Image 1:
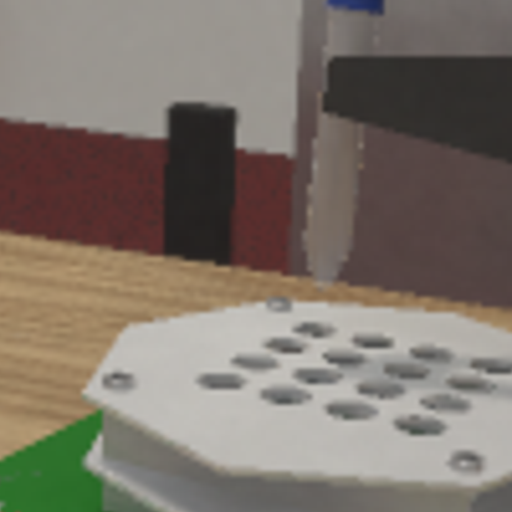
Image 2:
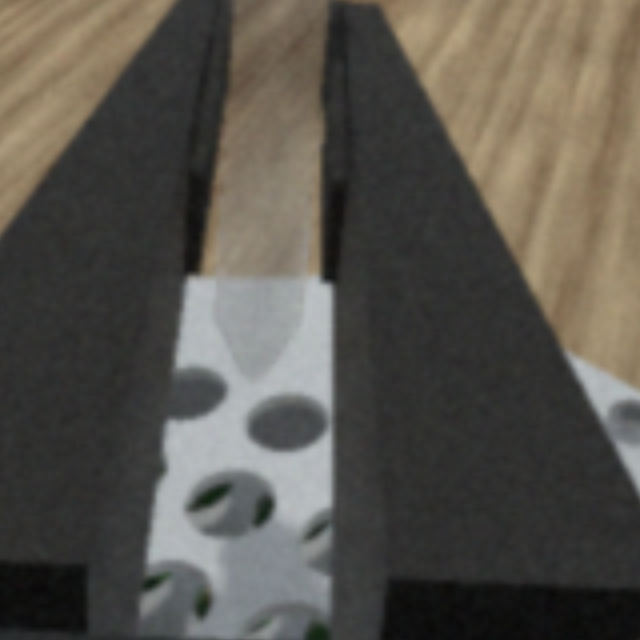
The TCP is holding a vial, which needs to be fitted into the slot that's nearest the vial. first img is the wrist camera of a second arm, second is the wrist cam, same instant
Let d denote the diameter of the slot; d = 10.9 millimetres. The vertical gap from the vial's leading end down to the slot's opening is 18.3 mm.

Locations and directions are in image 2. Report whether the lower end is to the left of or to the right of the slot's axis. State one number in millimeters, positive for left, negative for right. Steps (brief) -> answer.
Lower end at [253, 375], slot at [230, 503]
Gap along the axis ≈ 18.3 mm
Pushed straight in, it lands at [261, 502]
Its miss has a component of 31.1 px right
Scale that way ≈ 8.53 px/mm
Offset = 31.1 / 8.53 = 3.6 mm
So: -3.6
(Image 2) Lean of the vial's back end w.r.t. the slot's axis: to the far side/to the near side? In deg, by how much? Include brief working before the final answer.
If it were straight, the vial would be seen about 52° from end-on
It's seen about 48° from end-on
Its back end leans 52 - 48 = 4° to the near side, so its lower end points to the far side
So: Near side, 4°
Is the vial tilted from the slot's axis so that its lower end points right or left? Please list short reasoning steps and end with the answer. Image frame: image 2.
Lower end at [253, 375]
30 mm back along its center line: [270, 149]
If it were straight, that would be at [238, 140]
The difference has a component of 31.0 px right
At about 9.65 px/mm, that's 31.0 / 9.65 = 3.2 mm
Its back end leans asin(3.2 / 30) = 6° that way, so its lower end points left
So: Left
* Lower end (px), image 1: [322, 288]
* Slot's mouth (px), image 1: [317, 375]
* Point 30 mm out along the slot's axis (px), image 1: [325, 237]
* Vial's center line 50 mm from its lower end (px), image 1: [351, 39]
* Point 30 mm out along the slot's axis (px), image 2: [214, 289]
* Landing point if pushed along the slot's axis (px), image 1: [317, 370]
